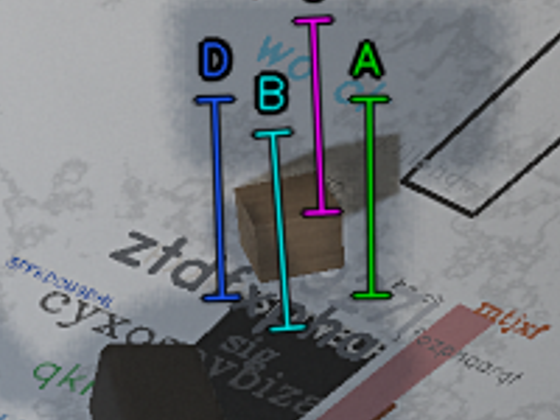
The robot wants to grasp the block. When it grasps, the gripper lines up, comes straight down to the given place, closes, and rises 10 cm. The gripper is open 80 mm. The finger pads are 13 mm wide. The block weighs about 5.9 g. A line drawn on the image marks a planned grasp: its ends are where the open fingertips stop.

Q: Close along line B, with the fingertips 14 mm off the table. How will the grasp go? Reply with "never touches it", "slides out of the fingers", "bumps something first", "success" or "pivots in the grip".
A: success
